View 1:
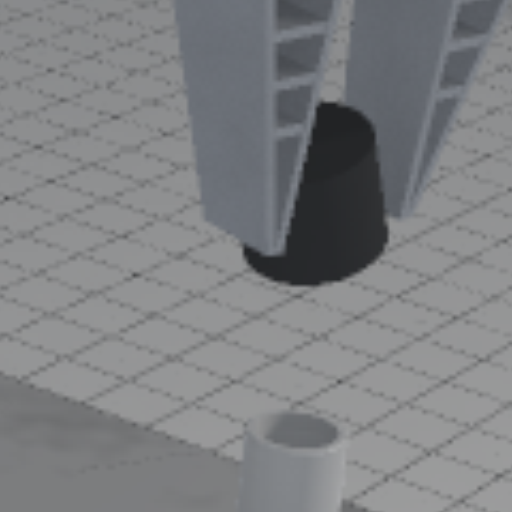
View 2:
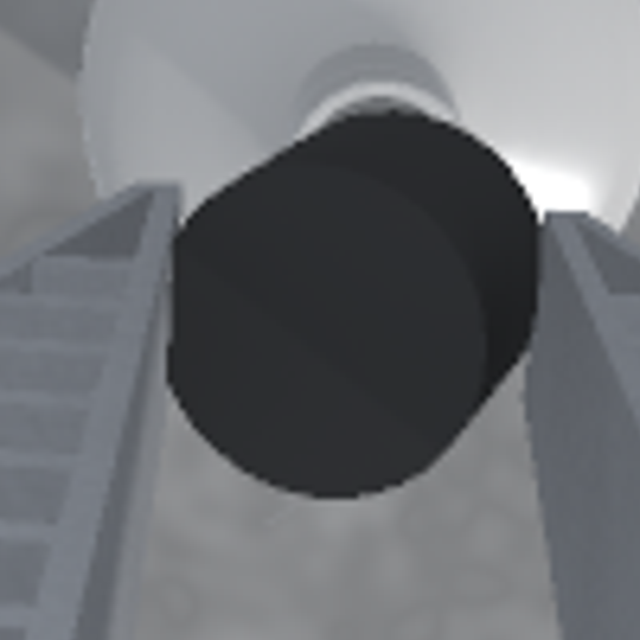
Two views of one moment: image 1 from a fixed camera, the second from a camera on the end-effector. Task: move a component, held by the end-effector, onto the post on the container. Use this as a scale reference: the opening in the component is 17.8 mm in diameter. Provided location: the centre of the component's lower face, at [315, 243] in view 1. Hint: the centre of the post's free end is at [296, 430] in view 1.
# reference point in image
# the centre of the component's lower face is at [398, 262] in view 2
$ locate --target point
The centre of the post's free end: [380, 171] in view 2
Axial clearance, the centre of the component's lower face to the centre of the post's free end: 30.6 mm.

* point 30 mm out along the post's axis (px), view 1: [316, 248]
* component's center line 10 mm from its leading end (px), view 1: [307, 189]
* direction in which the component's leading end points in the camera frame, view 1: [0.11, 0.87, 0.49]
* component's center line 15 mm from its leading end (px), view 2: [333, 320]
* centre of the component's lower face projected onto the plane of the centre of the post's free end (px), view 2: [384, 165]
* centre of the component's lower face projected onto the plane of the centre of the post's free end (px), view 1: [295, 428]
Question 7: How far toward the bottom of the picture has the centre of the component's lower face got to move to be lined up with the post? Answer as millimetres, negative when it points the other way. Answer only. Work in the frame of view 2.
0.5
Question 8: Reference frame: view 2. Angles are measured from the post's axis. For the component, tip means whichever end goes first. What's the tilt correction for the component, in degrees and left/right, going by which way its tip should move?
18.7° left
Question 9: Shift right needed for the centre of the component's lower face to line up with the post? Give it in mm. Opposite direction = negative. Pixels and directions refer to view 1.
0.2
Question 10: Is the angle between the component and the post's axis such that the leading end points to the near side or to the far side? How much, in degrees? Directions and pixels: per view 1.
far side, 14.5 degrees
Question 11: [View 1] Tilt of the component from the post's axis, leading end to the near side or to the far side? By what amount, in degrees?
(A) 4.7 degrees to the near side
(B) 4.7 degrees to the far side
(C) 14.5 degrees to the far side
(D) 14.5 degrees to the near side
C
